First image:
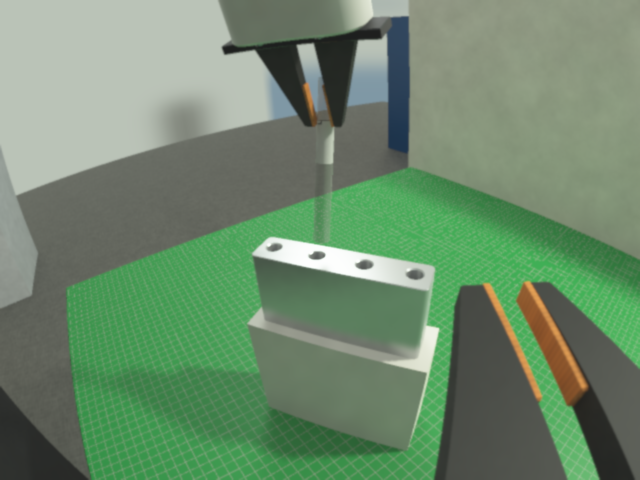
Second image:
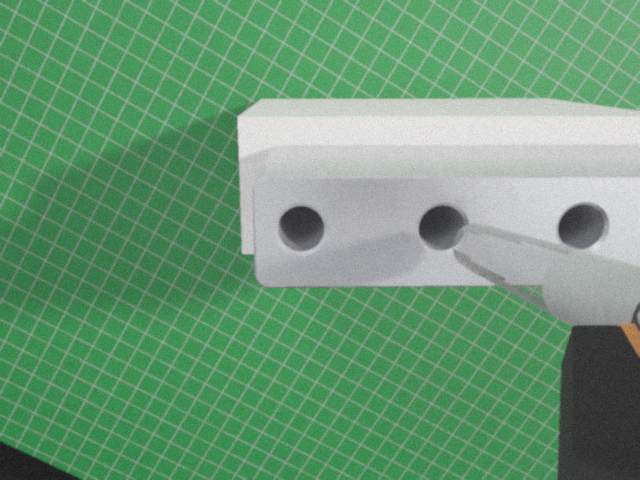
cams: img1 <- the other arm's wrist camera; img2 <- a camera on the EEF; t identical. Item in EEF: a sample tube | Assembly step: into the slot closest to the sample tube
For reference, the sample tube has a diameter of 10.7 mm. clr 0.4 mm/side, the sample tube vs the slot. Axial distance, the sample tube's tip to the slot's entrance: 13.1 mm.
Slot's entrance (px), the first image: (316, 255)
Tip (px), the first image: (321, 240)
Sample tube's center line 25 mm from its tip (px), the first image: (322, 205)
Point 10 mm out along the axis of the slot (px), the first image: (315, 243)
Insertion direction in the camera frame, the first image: [0.06, 0.87, 0.50]
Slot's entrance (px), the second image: (442, 229)
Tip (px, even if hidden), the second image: (474, 246)
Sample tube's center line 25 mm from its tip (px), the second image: (512, 261)
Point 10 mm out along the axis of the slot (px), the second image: (451, 239)
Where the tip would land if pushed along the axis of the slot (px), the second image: (461, 231)
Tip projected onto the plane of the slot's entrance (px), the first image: (322, 257)

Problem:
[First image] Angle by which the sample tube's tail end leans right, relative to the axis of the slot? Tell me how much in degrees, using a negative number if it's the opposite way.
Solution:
5

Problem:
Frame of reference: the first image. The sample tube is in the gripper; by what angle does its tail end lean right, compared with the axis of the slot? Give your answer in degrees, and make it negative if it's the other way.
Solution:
5

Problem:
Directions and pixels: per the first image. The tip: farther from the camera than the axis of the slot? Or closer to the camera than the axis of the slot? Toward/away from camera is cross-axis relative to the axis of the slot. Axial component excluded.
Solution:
Closer

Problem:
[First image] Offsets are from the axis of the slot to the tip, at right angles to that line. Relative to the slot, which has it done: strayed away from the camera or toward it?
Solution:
toward

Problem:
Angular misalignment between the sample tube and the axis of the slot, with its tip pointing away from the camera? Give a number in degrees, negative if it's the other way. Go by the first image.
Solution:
-7
